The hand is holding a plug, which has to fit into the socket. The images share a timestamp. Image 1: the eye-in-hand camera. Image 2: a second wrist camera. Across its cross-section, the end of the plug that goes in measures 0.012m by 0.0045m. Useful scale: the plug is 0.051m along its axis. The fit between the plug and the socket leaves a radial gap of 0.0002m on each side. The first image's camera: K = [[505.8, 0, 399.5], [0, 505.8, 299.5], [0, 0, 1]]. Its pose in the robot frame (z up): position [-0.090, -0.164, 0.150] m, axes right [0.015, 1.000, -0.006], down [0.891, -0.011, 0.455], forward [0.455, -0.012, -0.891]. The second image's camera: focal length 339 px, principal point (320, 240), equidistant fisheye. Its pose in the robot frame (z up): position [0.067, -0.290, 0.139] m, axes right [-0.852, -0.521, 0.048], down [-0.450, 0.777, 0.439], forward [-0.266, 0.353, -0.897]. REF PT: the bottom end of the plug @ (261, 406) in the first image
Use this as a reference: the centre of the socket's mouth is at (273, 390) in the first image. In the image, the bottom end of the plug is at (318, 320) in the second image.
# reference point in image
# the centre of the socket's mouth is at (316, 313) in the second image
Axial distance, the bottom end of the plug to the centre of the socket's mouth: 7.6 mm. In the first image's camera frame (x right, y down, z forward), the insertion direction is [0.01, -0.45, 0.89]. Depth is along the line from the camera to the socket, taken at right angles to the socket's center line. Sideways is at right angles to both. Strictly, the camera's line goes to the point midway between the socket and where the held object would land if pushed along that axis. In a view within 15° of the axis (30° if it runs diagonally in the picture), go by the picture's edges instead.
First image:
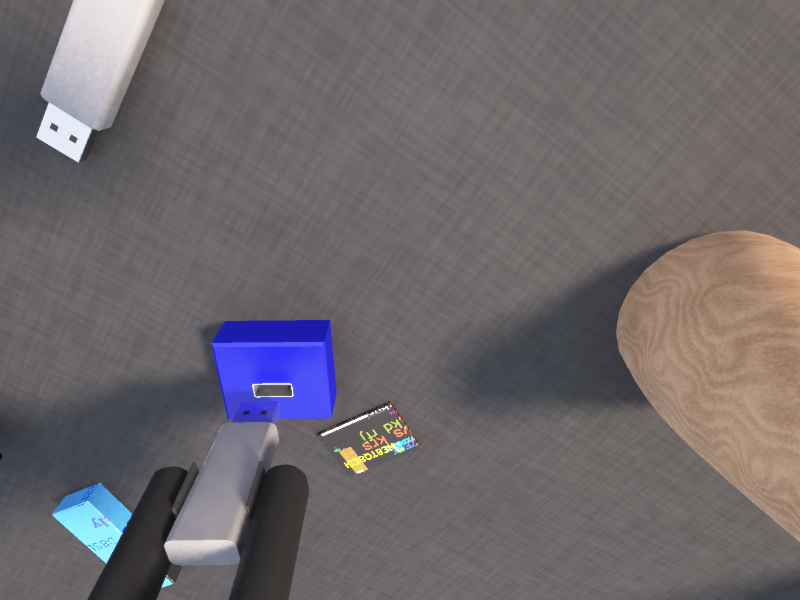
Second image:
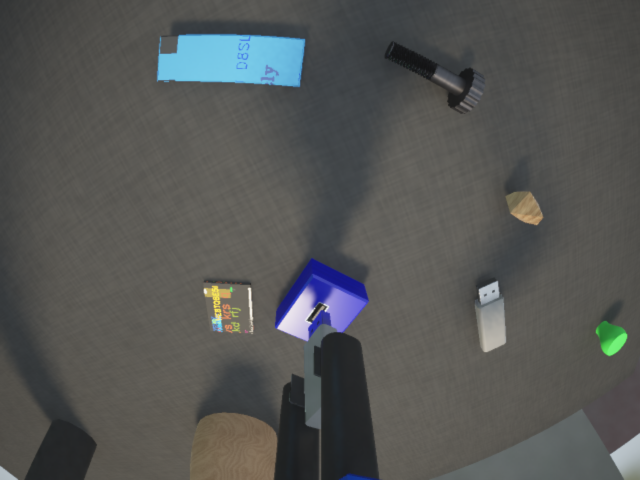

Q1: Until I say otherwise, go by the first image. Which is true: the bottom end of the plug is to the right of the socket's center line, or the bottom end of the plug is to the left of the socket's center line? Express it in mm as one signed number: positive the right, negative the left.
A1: -1.7
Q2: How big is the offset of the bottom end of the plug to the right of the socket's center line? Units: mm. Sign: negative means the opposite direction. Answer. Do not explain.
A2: -1.7
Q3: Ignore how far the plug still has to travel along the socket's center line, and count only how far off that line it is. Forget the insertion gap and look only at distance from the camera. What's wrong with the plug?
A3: Too far from the camera.
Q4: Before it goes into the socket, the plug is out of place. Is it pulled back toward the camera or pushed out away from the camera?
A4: Pushed out
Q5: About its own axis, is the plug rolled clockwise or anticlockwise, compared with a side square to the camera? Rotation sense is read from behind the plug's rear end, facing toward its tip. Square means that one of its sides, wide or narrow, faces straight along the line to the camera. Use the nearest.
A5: Anticlockwise
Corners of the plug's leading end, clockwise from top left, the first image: (241, 401), (279, 400), (281, 411), (243, 412)
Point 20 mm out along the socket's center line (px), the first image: (257, 432)
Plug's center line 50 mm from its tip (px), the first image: (204, 547)
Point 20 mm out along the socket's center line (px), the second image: (318, 343)
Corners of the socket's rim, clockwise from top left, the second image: (319, 302), (328, 306), (314, 324), (305, 320)
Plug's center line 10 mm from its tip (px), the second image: (320, 335)
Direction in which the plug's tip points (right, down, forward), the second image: [-0.05, -0.43, 0.90]
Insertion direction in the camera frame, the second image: [-0.05, -0.44, 0.90]
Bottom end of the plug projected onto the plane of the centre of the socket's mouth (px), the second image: (318, 310)
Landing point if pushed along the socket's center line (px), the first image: (266, 391)
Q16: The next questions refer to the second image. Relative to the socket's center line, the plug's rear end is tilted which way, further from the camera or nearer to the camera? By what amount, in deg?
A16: 0 degrees
